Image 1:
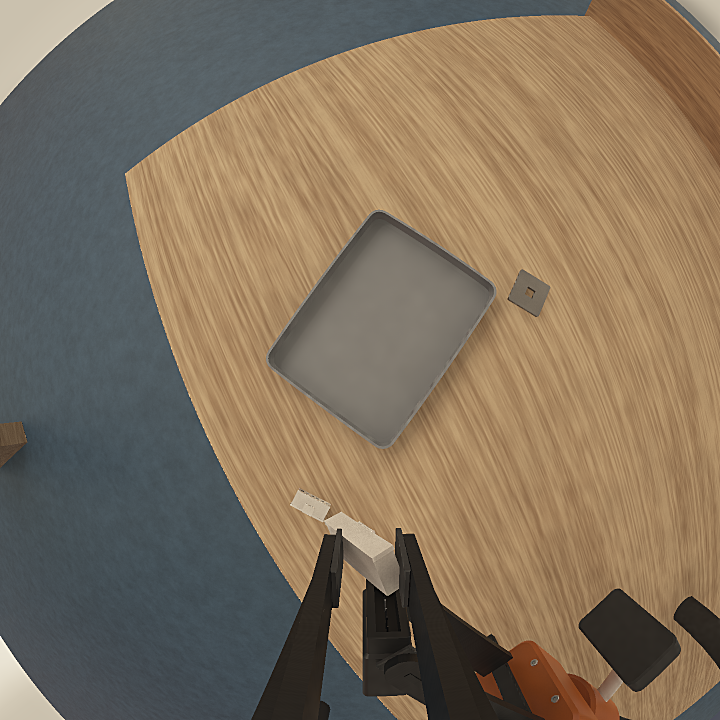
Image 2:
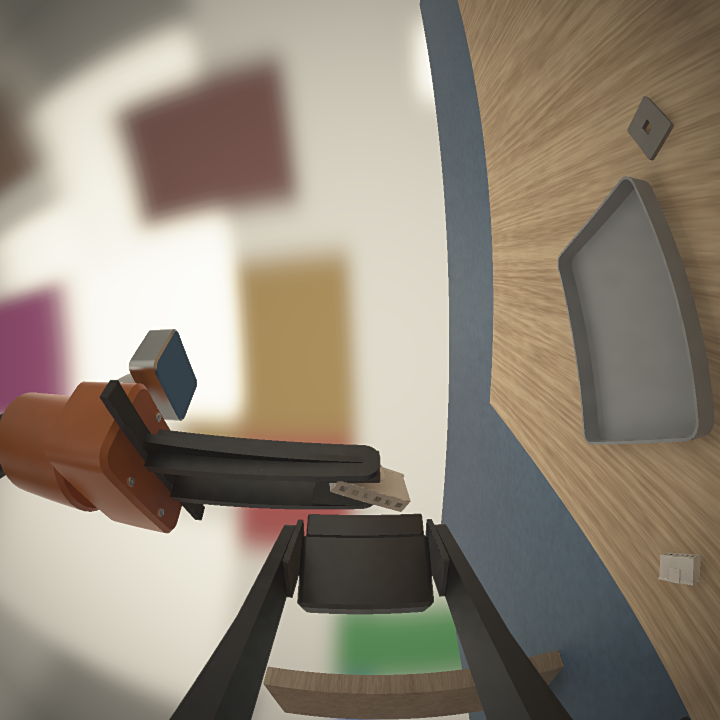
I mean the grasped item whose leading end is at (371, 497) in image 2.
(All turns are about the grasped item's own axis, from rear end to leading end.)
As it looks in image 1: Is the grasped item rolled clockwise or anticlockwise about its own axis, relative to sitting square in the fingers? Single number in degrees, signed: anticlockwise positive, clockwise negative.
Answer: +31.1
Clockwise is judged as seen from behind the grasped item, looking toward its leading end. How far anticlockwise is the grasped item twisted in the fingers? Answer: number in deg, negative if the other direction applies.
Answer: +31.1
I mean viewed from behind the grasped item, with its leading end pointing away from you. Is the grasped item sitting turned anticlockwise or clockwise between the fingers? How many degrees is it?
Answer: Anticlockwise, 31.1°
